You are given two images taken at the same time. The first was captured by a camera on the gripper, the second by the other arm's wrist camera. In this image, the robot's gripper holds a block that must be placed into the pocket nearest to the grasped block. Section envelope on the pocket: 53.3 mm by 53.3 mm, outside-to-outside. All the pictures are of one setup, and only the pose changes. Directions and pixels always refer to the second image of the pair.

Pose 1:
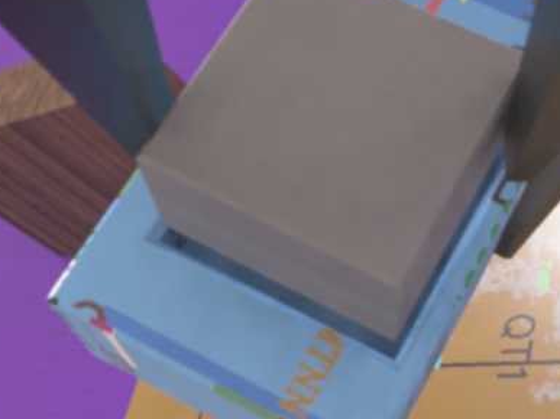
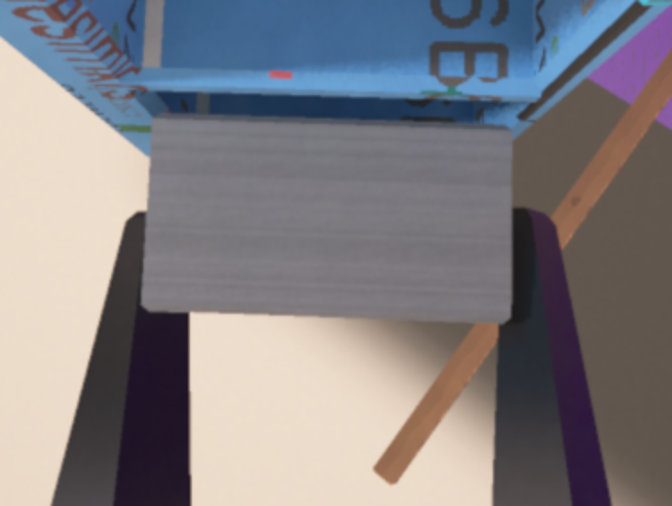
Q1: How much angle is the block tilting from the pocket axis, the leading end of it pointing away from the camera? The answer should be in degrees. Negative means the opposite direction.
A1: 0
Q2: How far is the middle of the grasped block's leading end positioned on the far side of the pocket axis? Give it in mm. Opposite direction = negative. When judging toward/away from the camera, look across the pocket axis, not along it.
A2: 0

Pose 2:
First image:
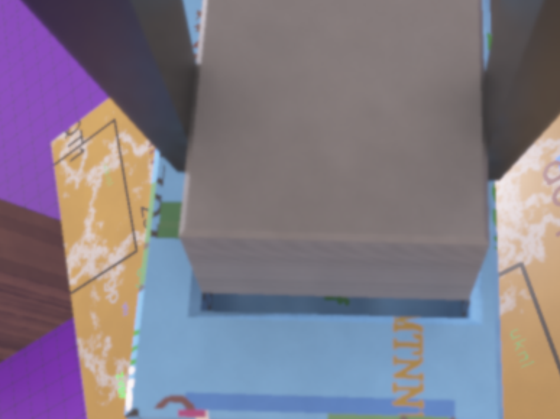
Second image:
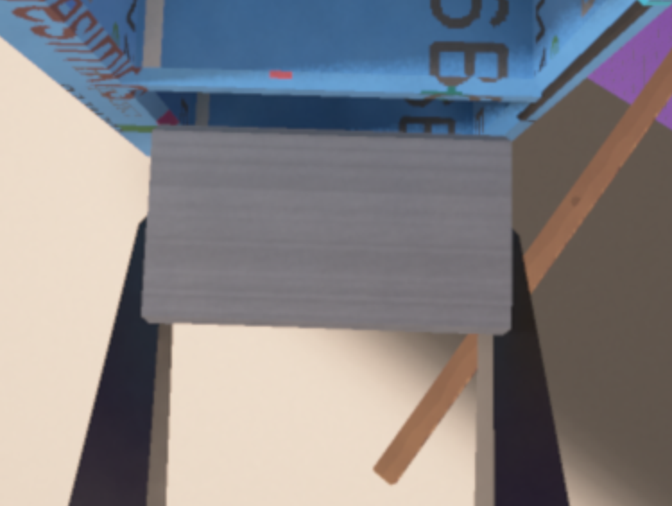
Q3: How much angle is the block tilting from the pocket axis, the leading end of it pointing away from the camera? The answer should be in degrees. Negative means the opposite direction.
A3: 0
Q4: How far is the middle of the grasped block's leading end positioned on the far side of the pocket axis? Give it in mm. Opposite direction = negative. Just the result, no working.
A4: 0

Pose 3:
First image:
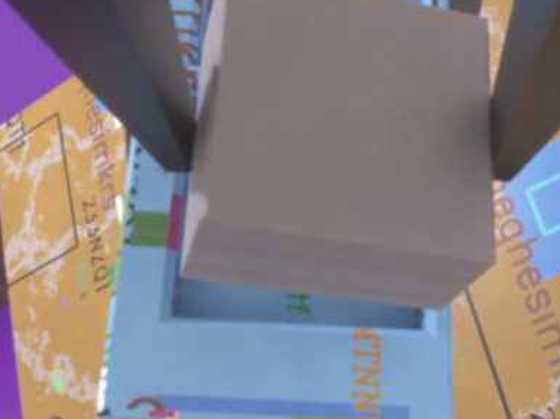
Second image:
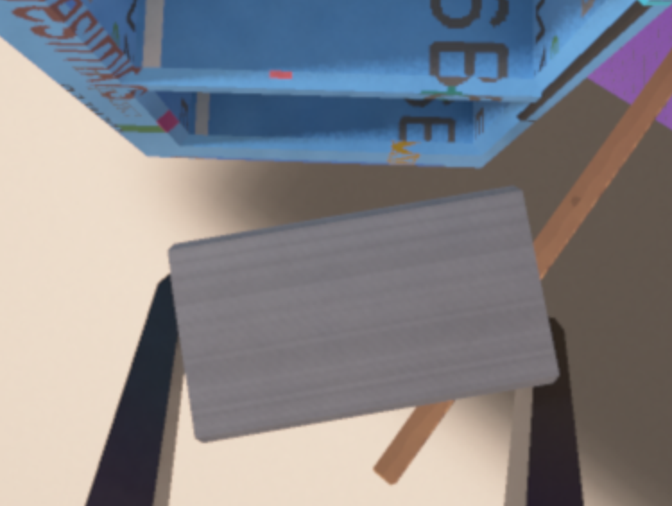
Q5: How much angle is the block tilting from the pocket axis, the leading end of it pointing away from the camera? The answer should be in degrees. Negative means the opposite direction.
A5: 0
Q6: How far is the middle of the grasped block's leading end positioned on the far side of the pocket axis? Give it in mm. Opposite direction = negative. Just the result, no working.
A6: 2

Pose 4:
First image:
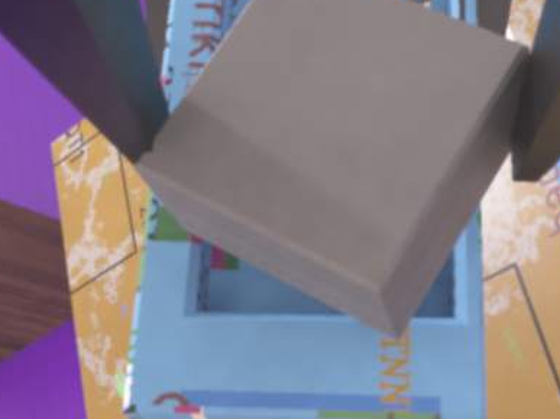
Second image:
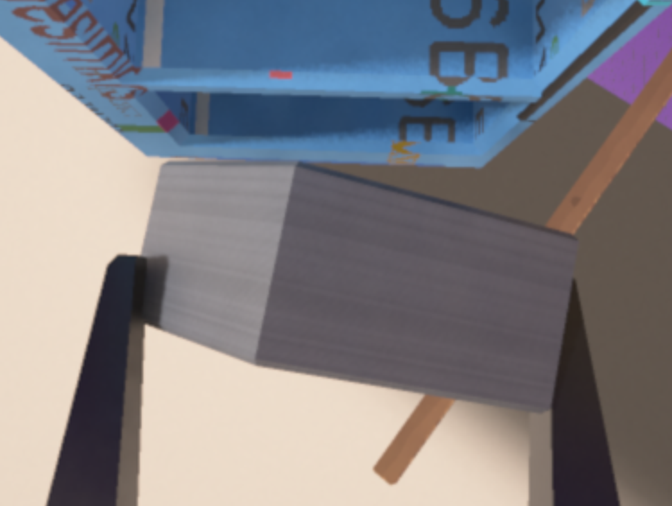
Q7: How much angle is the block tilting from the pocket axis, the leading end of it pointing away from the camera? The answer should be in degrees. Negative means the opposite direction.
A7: 0
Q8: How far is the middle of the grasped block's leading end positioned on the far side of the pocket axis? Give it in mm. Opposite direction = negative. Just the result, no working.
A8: 2

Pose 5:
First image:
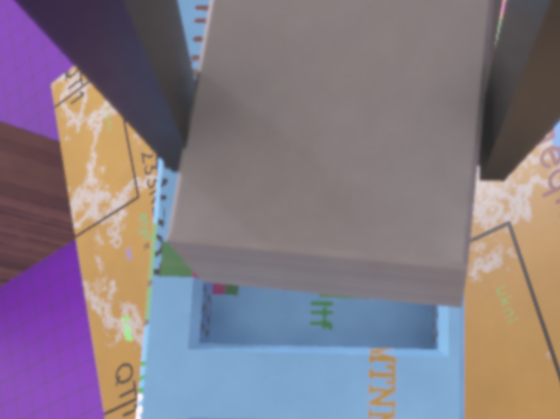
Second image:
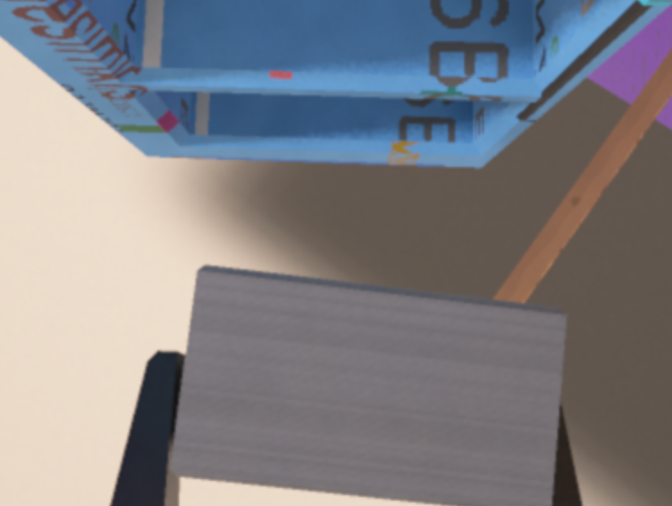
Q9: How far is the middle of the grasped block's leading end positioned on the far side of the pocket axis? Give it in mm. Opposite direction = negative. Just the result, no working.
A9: -3
